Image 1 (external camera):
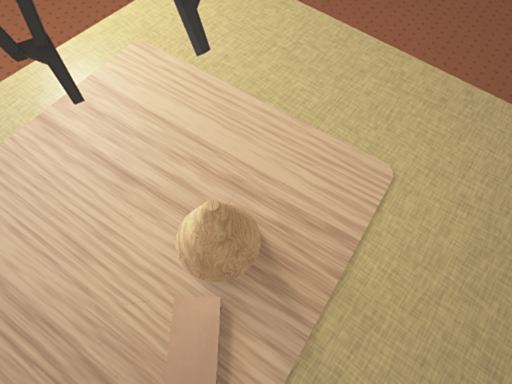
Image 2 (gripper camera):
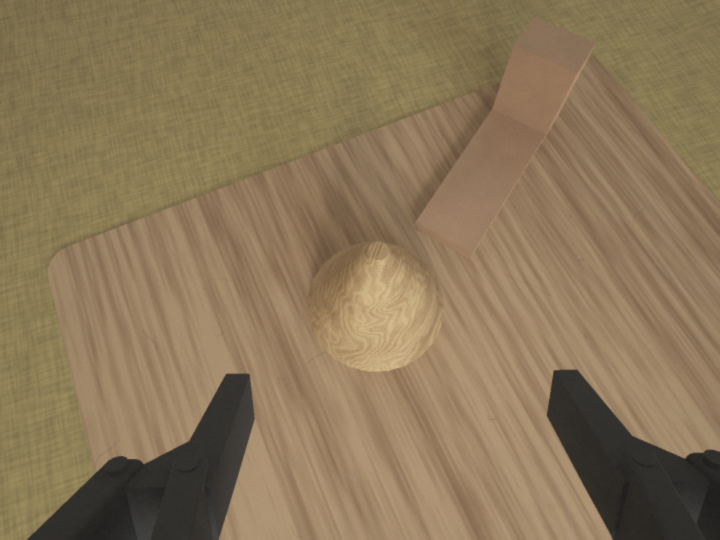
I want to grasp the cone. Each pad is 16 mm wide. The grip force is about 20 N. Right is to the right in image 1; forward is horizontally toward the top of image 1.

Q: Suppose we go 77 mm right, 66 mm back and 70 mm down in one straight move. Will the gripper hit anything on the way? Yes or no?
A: No
